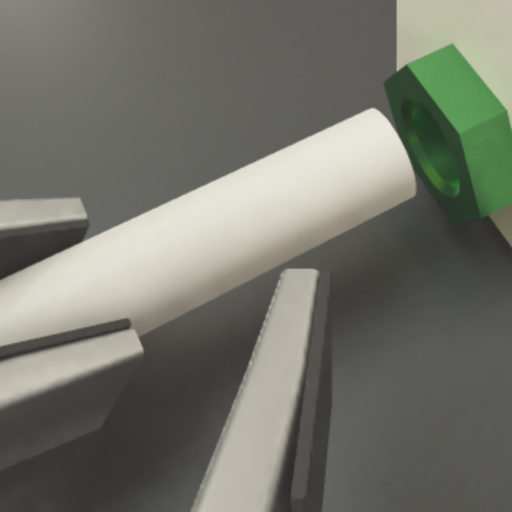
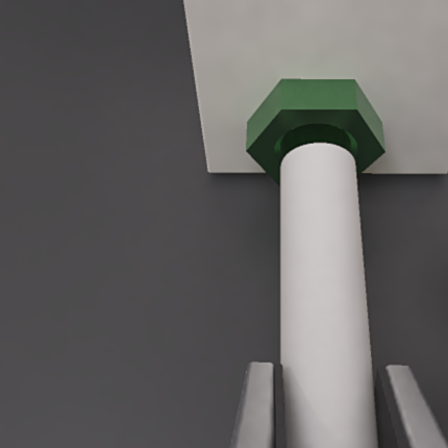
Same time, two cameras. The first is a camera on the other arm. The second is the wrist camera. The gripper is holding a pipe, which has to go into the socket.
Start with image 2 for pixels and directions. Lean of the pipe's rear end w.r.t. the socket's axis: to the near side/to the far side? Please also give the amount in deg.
0°

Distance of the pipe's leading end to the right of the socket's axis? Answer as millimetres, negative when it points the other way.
0.5

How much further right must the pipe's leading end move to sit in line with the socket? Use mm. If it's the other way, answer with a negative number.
-0.5

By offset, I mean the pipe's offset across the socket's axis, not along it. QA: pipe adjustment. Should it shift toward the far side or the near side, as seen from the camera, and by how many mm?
Far side, 4.5 mm

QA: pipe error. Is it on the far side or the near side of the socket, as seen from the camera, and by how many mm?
Near side, 4.5 mm
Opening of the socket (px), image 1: (429, 146)
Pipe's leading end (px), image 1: (391, 153)
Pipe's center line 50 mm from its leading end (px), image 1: (140, 275)
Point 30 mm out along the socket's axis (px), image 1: (292, 213)
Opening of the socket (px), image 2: (315, 151)
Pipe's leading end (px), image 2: (318, 167)
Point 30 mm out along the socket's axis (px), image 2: (319, 248)
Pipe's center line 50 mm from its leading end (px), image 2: (325, 357)
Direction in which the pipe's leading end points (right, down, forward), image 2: [0.01, -0.84, 0.55]
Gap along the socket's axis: 8.8 mm
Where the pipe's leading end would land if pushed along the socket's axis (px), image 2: (317, 140)
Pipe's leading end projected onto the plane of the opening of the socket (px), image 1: (430, 133)

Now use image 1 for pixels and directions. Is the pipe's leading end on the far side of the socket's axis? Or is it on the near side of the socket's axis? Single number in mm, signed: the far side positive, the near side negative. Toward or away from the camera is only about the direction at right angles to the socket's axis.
-4.0

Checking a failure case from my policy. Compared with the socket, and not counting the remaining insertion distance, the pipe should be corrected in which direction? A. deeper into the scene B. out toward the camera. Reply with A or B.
A
